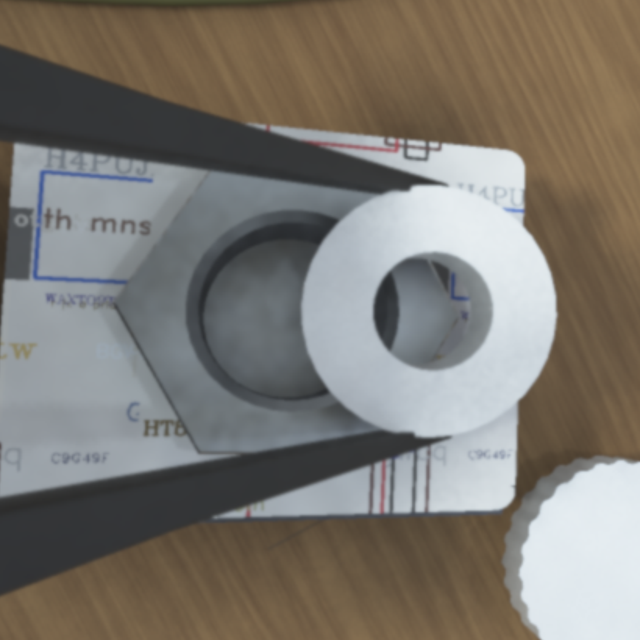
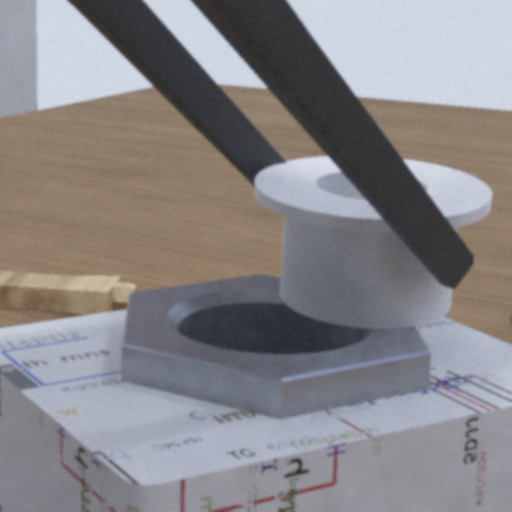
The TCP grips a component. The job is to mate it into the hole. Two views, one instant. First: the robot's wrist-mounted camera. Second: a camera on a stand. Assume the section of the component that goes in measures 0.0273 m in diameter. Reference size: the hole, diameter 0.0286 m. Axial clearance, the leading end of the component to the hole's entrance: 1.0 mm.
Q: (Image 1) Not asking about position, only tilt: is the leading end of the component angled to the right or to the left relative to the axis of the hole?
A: Right
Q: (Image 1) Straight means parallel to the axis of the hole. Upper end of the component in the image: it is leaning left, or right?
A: left
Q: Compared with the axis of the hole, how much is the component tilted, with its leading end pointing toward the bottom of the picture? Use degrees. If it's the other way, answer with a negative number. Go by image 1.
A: -3
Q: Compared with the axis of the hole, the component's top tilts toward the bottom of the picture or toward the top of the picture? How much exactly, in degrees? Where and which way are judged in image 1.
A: 3° down
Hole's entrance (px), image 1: [296, 310]
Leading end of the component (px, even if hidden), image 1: [417, 311]
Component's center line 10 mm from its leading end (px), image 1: [425, 311]
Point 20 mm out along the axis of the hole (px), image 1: [303, 301]
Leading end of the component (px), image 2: [364, 296]
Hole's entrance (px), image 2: [269, 319]
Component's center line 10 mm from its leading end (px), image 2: [367, 238]
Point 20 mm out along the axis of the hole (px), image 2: [273, 194]
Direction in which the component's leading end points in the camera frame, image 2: [0.00, 0.96, 0.28]
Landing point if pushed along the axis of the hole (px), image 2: [363, 302]
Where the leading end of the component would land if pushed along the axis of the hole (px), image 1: [416, 311]
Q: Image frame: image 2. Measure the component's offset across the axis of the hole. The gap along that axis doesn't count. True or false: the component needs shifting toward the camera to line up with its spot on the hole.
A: True
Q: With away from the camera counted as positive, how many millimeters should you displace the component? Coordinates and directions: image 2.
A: -12 mm
